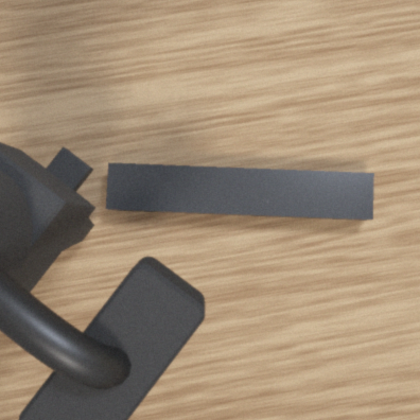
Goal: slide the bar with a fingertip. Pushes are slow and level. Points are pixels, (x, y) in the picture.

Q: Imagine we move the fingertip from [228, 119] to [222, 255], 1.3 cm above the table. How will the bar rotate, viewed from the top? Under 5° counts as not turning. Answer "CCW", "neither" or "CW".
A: CCW
